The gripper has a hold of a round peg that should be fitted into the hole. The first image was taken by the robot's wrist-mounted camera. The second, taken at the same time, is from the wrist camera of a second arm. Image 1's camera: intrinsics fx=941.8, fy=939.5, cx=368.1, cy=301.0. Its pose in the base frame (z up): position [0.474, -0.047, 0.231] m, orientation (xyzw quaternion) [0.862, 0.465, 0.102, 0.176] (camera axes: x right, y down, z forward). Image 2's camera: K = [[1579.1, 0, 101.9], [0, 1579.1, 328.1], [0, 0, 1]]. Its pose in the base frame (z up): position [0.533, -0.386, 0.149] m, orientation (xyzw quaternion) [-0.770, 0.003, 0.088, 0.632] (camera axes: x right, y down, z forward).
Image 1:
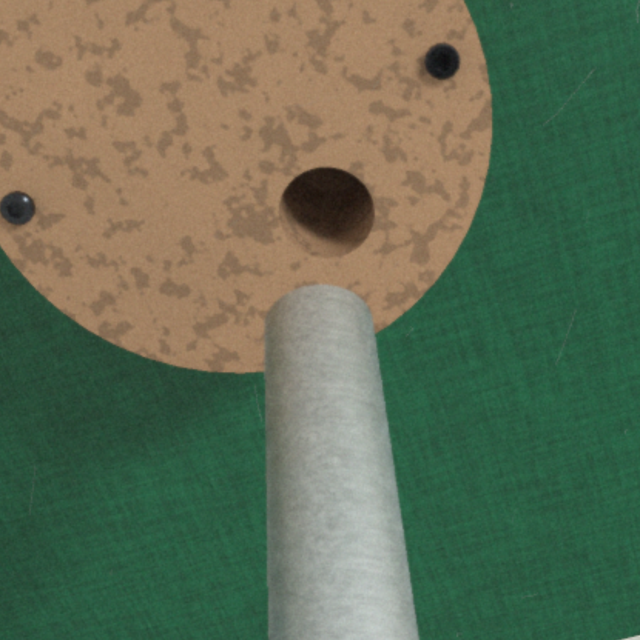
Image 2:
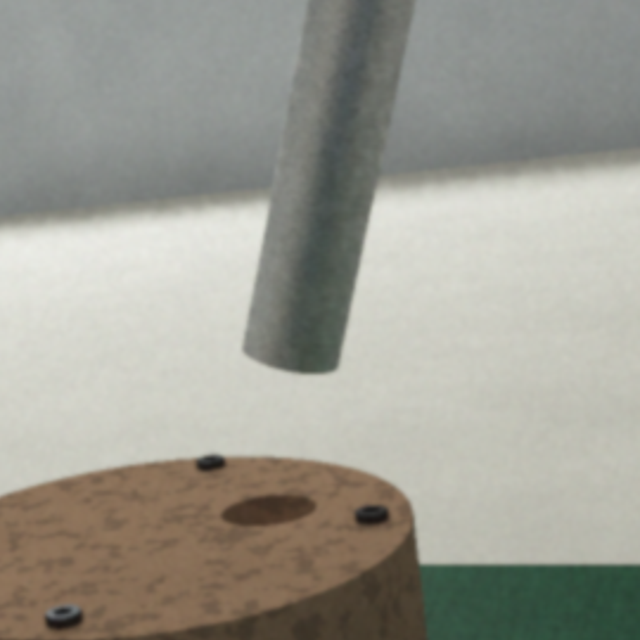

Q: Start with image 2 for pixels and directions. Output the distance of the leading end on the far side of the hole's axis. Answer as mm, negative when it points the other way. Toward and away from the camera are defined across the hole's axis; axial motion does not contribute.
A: -6.3
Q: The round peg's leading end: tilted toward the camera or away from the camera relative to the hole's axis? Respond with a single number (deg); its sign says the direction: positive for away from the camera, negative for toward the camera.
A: +6
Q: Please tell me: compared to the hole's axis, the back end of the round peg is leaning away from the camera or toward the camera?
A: Toward
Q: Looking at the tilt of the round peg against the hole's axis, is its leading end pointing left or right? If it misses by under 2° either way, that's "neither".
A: Left
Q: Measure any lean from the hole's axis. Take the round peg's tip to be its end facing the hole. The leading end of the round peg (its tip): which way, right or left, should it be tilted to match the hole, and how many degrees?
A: Right, 17°
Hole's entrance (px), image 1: (326, 213)
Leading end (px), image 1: (318, 326)
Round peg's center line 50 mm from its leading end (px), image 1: (338, 579)
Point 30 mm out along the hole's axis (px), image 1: (321, 268)
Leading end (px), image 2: (290, 356)
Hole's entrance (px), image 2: (268, 510)
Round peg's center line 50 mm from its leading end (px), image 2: (341, 98)
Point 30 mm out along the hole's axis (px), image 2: (250, 364)
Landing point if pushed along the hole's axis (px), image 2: (309, 515)
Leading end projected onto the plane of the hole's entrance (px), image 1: (324, 260)
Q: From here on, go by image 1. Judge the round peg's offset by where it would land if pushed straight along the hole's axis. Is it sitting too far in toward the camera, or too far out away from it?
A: Too far out away from it
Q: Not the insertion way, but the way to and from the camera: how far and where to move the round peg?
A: 10.0 mm closer to the camera
